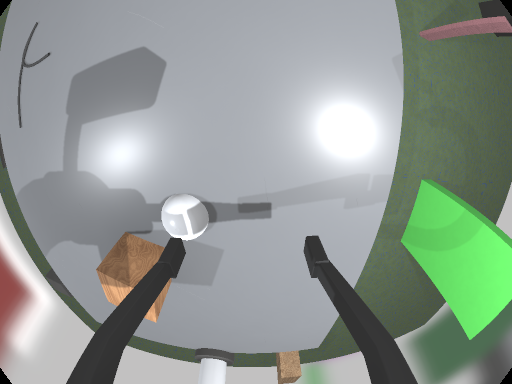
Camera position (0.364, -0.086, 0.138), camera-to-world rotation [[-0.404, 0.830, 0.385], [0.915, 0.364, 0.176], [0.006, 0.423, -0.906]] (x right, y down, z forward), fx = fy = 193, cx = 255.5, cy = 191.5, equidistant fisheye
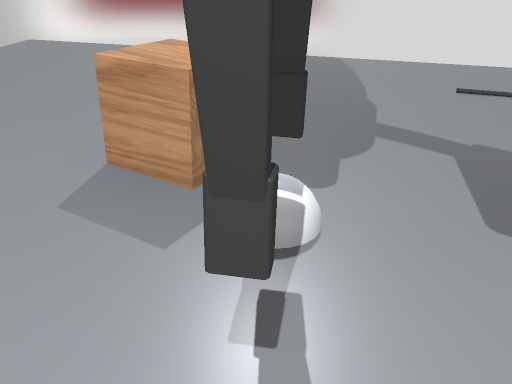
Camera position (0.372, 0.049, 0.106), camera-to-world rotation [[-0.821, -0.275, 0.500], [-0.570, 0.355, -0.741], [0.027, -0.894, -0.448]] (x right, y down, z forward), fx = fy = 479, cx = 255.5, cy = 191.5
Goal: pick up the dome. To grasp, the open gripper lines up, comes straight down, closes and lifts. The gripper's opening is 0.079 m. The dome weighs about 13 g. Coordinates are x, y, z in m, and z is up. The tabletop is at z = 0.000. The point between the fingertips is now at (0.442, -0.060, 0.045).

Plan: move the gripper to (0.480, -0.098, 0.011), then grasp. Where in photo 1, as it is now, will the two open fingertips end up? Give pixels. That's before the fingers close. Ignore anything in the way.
(151, 234) and (234, 236)

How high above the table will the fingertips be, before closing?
0.011 m

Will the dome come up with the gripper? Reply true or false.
false

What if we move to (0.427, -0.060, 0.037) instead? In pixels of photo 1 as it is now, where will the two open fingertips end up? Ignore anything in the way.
(192, 223) and (312, 220)

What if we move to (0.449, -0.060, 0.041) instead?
(183, 249) and (297, 248)

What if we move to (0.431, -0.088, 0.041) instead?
(151, 215) and (273, 214)

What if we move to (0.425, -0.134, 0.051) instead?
(90, 187) and (197, 182)

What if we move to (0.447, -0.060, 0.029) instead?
(188, 237) and (295, 235)

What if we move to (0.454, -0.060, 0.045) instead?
(181, 257) and (294, 256)
